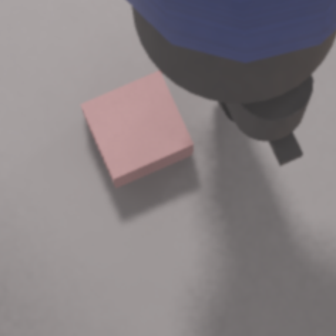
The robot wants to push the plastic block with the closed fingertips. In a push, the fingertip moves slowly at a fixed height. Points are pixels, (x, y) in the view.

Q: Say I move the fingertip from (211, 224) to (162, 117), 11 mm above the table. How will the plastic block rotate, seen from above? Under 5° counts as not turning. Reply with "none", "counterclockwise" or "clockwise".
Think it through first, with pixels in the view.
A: In the view, it goes mostly up.
The center of mass is at (137, 129).
The push's line passes right of the center of mass.
Pushing up, right of the center of mass, turns it counterclockwise.
Answer: counterclockwise
